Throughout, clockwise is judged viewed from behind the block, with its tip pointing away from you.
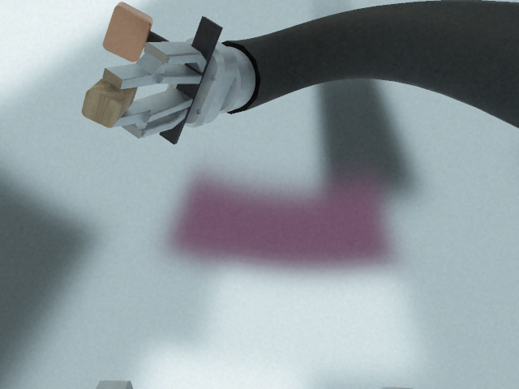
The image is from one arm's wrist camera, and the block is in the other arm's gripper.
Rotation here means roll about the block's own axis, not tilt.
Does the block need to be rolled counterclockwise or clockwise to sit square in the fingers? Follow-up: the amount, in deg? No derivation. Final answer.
Clockwise, 3 degrees
